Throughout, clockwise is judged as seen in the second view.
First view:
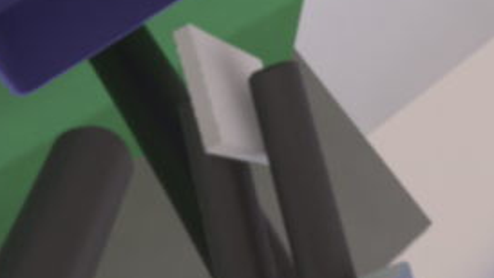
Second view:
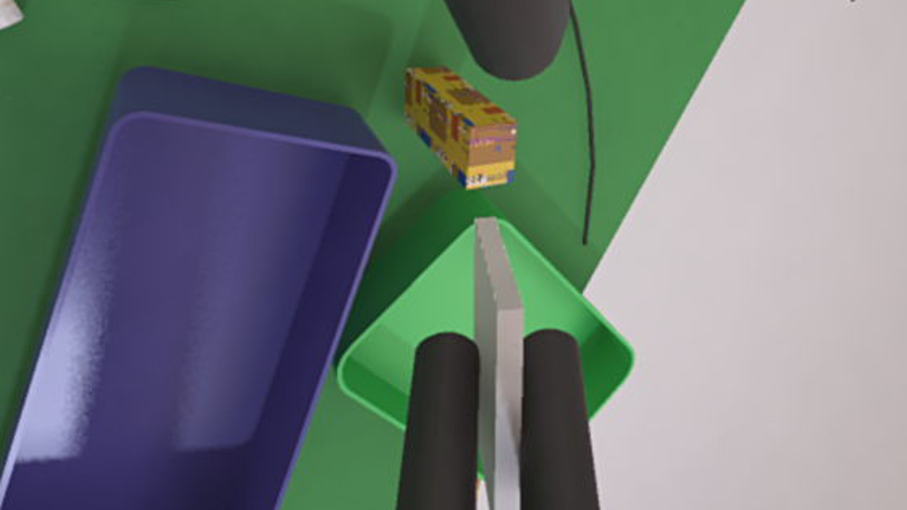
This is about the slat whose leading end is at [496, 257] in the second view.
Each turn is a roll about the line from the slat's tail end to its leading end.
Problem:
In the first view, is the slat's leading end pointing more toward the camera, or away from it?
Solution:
toward
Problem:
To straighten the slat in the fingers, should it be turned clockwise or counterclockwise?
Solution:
clockwise
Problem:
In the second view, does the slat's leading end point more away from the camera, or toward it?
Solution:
toward
